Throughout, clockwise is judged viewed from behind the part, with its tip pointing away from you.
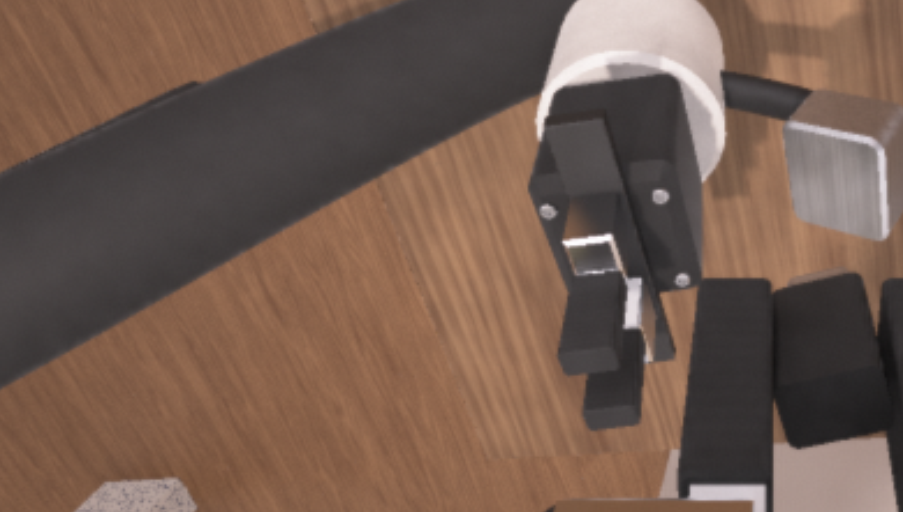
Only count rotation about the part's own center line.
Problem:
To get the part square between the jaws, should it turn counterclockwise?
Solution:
no
